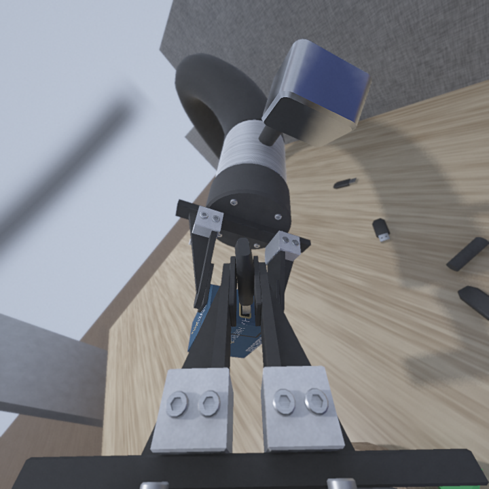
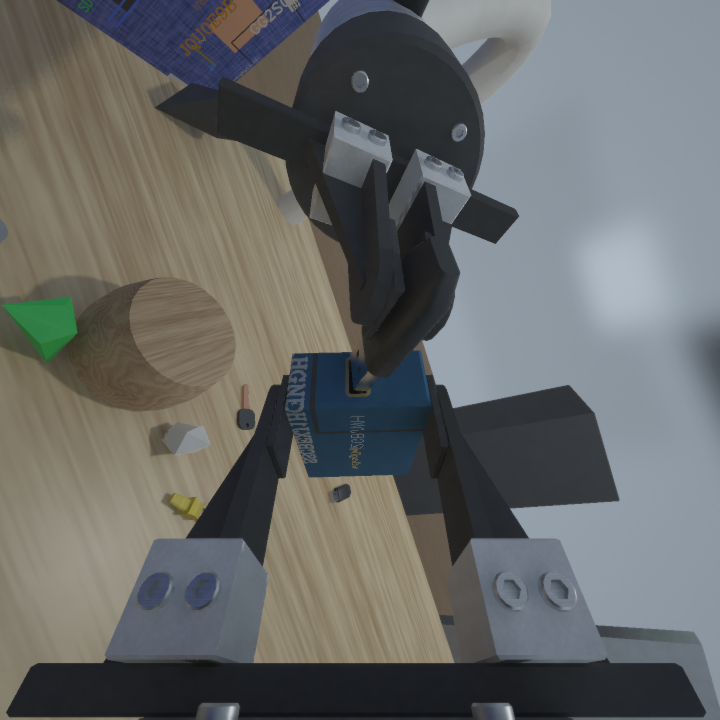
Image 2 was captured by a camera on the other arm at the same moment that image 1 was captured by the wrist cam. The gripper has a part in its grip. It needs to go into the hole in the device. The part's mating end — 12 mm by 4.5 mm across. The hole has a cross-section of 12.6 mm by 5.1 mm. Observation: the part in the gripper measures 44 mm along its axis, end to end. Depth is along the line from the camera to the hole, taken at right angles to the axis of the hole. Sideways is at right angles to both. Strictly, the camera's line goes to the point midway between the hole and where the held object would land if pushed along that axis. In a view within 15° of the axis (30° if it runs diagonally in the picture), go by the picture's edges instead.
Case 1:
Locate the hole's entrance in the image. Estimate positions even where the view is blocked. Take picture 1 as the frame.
(245, 305)
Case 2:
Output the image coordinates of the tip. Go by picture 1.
(245, 304)
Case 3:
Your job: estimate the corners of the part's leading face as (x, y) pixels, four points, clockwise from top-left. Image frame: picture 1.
(240, 295), (248, 294), (250, 313), (242, 314)
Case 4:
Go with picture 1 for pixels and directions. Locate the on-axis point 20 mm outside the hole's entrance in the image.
(259, 287)
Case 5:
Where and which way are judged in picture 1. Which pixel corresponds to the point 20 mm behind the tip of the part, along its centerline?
(244, 281)
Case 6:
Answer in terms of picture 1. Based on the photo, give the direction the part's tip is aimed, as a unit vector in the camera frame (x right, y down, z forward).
[0.02, 0.73, 0.68]
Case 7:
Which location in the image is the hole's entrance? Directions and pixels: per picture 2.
(357, 375)
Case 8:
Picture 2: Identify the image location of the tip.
(358, 372)
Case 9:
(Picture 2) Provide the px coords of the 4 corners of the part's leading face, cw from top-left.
(349, 355), (363, 357), (367, 391), (353, 390)
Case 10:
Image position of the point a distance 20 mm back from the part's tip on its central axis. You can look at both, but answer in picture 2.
(388, 331)
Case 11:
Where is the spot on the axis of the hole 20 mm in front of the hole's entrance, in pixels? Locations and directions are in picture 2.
(357, 328)
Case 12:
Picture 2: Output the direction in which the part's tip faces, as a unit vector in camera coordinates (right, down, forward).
[-0.37, 0.54, 0.76]
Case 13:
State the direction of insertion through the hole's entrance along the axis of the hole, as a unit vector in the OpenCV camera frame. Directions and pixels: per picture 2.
[0.00, 0.63, 0.78]
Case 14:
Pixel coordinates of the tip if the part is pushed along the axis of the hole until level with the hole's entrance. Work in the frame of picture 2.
(358, 375)
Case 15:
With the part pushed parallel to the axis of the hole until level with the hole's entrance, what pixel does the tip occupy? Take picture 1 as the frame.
(244, 305)
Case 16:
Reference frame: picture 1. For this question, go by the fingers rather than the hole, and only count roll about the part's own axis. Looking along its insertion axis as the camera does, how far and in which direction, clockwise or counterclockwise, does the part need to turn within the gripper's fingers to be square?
It needs to turn 5.0° clockwise in the fingers.
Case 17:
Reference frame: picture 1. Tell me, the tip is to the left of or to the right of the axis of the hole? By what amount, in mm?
0 mm
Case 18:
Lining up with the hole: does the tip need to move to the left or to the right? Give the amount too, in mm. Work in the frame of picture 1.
0 mm
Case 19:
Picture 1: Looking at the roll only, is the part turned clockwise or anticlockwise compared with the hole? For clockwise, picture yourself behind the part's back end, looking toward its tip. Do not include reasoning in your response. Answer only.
anticlockwise
